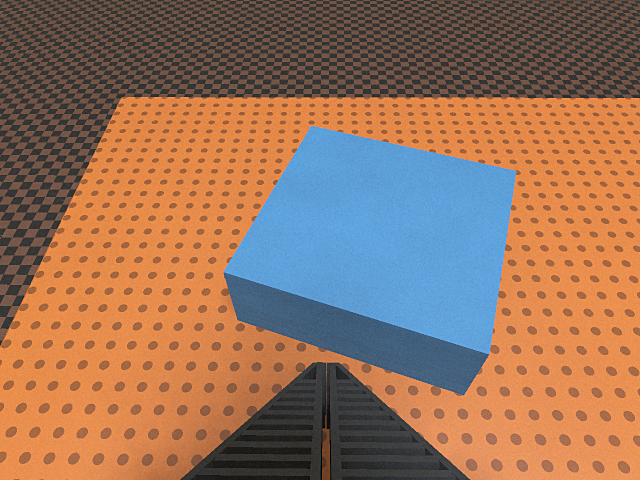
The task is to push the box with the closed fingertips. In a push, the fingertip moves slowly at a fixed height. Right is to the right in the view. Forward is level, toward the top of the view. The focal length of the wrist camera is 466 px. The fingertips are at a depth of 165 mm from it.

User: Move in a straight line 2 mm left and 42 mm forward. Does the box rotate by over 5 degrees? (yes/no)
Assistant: yes
